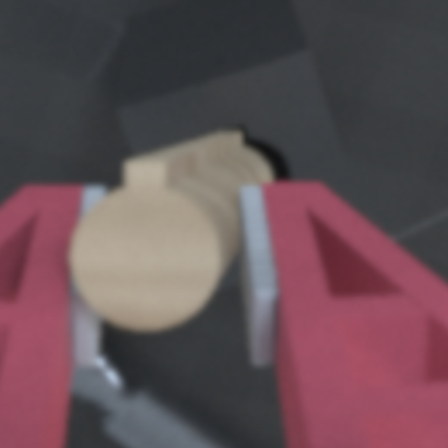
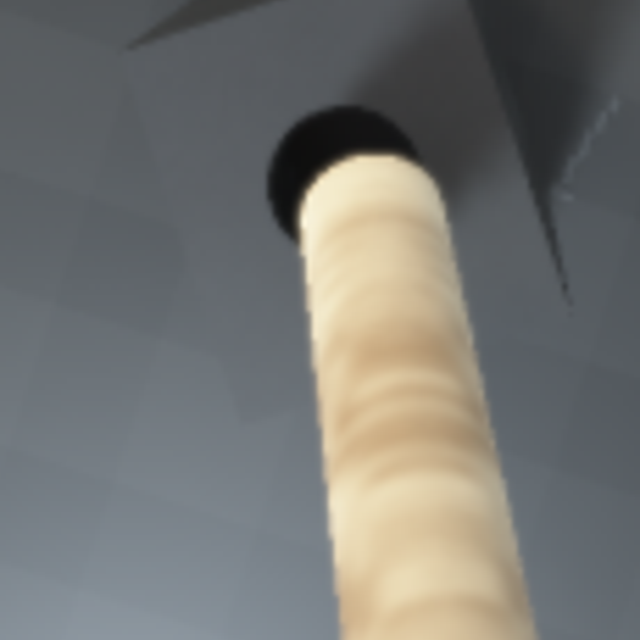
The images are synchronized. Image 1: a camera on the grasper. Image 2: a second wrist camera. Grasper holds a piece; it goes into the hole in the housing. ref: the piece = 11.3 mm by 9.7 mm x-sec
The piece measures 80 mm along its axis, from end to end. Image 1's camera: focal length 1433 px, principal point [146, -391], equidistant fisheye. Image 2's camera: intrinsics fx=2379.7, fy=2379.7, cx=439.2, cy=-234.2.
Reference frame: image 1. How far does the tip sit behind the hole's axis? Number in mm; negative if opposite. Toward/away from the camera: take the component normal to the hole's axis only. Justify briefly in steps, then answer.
Tip at [231, 184], hole at [246, 179]
Gap along the axis ≈ 5.4 mm
Pushed straight in, it lands at [229, 168]
Its miss has a component of 12.8 px toward the viewer
Scale that way ≈ 7.34 px/mm
Offset = 12.8 / 7.34 = 1.7 mm
Answer: -1.7
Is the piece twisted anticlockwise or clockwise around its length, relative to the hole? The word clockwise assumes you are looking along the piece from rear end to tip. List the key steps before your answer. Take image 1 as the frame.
Across its tip, its midline runs from [231, 230] to [231, 138]
Matched to the hole, that would run from [245, 228] to [217, 140]
So it's rolled about 17° clockwise
Answer: Clockwise
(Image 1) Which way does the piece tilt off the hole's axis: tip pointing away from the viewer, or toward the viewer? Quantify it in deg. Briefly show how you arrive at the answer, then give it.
Tip at [231, 184]
50 mm back along its center line: [190, 219]
If it were straight, that would be at [255, 392]
The difference has a component of 164.9 px toward the viewer
At about 9.95 px/mm, that's 164.9 / 9.95 = 16.6 mm
Its rear end leans asin(16.6 / 50) = 19° that way, so its tip points away from the viewer
Answer: Away, 19°
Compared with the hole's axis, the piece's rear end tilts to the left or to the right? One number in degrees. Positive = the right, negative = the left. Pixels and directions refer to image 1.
-4
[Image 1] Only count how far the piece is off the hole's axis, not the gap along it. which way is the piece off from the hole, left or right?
left
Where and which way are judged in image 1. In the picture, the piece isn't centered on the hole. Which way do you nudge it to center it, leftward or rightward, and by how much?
Rightward, 1.9 mm
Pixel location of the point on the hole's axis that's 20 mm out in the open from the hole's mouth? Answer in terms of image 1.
[256, 244]
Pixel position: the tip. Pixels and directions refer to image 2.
[372, 219]
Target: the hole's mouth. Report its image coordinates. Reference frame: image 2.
[345, 184]
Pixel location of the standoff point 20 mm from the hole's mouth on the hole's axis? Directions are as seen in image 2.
[328, 236]
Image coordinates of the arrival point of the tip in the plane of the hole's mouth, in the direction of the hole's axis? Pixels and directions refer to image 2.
[375, 205]
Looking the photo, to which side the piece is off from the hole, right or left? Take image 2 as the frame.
Right
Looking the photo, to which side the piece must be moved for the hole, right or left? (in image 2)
Left
